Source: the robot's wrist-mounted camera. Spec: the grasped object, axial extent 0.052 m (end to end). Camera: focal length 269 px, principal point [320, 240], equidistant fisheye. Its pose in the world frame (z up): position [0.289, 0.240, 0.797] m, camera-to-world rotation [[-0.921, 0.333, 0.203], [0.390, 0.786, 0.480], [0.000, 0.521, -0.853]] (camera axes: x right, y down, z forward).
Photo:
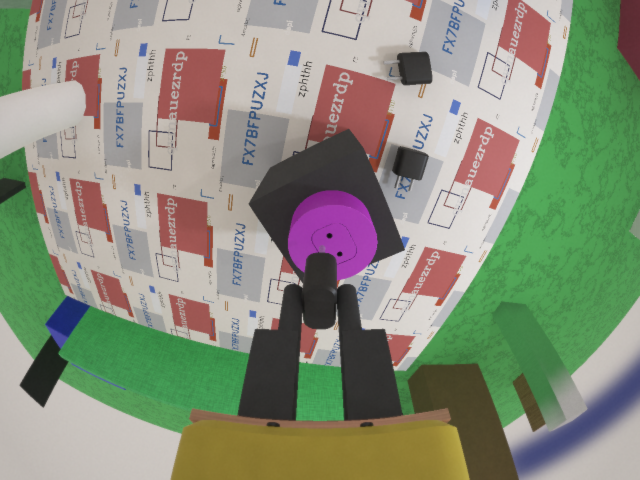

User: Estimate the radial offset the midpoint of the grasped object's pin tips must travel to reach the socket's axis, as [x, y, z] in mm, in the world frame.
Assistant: [-9.5, 2.9, 0.0]

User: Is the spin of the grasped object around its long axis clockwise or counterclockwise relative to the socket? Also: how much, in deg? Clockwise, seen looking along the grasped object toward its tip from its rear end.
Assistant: Clockwise, 27°

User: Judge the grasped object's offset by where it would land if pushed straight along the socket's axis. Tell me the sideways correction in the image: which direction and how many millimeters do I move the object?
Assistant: Right, 9.9 mm

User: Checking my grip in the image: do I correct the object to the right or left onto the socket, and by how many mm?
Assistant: Right, 9.9 mm

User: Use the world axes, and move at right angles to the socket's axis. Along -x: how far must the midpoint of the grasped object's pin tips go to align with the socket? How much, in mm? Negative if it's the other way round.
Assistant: 9.5

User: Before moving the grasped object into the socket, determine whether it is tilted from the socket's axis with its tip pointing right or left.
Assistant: Right

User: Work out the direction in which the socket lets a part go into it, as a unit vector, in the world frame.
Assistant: [0.00, 0.00, -1.00]

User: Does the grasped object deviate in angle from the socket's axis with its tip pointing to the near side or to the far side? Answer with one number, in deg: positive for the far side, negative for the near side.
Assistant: -2

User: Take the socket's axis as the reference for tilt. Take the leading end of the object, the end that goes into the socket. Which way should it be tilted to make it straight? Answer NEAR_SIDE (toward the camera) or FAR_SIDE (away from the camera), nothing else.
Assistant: FAR_SIDE

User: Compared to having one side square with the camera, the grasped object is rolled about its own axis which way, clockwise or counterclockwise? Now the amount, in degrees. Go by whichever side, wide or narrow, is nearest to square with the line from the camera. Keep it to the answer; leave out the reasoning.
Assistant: Counterclockwise, 2°

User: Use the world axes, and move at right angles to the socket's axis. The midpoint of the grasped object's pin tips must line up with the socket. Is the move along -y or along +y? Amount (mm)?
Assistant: +y, 2.9 mm

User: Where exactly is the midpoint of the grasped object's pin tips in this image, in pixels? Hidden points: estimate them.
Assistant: [322, 257]

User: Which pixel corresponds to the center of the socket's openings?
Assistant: [334, 245]

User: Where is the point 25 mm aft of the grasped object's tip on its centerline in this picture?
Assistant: [320, 280]

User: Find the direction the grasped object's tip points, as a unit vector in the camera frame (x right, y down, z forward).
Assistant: [0.04, -0.55, 0.84]

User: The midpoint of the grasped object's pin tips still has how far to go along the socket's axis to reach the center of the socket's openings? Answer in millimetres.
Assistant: 15.7 mm

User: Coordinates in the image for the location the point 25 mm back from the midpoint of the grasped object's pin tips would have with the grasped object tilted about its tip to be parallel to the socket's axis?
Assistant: [322, 279]

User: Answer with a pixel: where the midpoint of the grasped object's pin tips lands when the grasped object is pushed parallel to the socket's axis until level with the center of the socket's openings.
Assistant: [322, 246]
